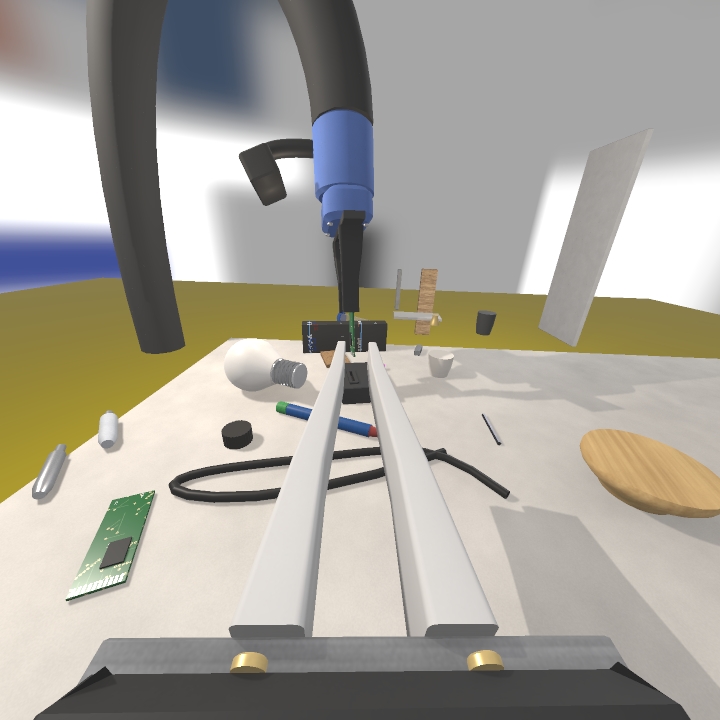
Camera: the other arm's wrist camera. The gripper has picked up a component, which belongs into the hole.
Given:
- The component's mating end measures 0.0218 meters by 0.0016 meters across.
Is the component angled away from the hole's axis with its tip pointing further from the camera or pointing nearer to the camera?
Nearer

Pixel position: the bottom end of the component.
(352, 355)

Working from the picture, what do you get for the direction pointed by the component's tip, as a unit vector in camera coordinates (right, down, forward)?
[0.03, 0.99, 0.16]

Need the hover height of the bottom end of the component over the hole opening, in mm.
22.9 mm

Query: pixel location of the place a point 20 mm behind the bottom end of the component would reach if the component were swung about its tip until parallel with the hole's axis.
(353, 336)

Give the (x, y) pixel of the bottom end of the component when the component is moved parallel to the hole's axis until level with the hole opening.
(352, 375)
